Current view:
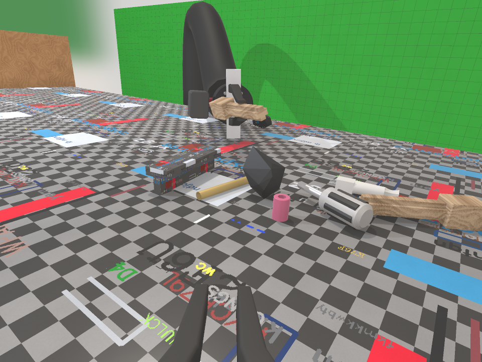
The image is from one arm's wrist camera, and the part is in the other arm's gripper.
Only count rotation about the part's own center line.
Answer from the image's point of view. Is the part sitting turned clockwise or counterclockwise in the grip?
counterclockwise

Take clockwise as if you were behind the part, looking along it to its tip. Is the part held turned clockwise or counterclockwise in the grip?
clockwise

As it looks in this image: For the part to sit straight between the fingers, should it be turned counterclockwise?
no
